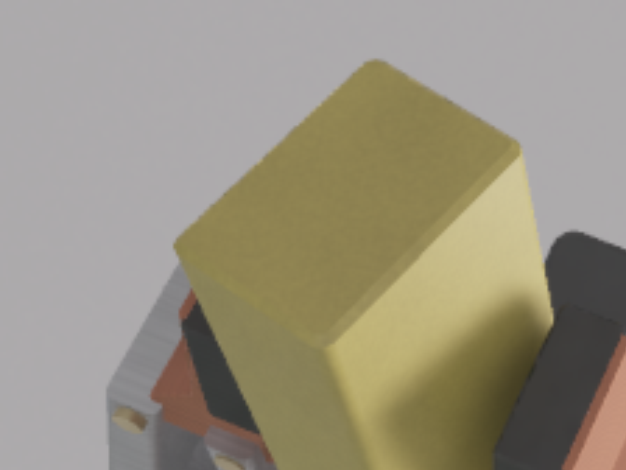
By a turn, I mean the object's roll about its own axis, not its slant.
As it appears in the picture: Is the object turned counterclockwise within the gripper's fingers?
No

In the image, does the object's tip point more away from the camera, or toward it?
Toward

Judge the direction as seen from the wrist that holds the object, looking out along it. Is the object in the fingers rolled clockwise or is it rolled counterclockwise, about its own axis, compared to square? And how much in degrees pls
Counterclockwise, 17°

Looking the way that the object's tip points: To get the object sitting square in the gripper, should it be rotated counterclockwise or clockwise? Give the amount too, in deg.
Clockwise, 17°
